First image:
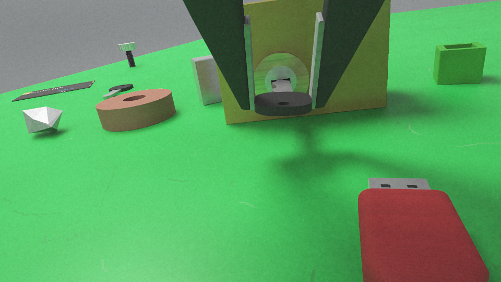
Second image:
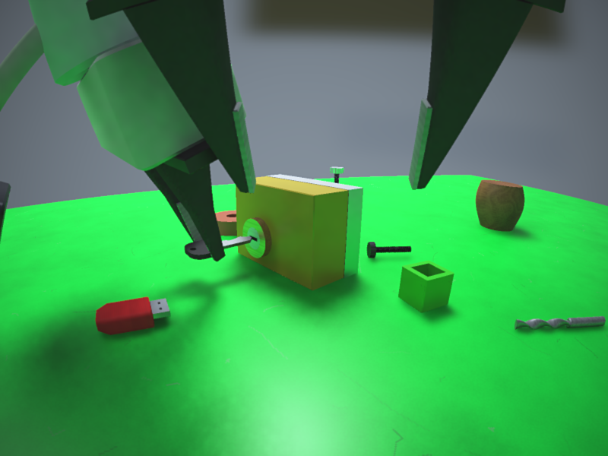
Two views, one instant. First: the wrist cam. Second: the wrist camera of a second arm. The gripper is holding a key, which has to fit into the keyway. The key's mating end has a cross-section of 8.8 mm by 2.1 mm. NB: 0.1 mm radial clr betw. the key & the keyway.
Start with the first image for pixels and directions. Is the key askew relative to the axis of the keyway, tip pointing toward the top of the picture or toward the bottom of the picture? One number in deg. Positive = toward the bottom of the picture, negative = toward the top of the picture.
0
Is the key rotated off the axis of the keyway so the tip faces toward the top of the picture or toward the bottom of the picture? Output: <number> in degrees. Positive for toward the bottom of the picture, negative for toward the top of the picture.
0
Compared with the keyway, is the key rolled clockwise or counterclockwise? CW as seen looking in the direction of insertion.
clockwise
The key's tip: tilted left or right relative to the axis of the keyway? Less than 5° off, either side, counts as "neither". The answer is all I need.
neither
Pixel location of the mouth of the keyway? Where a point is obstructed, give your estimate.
[280, 81]
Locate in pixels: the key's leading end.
[279, 82]
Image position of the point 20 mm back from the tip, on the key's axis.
[281, 92]
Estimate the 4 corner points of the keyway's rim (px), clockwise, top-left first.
[270, 80], [290, 78], [290, 83], [271, 85]
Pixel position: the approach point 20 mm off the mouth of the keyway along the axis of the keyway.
[282, 92]
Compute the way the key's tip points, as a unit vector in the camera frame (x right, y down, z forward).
[0.04, -0.40, 0.92]
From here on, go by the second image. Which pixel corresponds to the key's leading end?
[250, 238]
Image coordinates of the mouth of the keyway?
[253, 238]
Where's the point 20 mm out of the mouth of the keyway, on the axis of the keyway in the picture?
[227, 244]
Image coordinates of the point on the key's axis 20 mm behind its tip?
[223, 244]
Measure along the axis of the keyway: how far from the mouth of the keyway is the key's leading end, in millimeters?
2.1 mm
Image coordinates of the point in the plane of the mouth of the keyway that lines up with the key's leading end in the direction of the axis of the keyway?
[253, 237]
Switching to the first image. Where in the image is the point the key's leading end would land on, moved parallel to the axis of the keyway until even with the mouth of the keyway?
[279, 81]
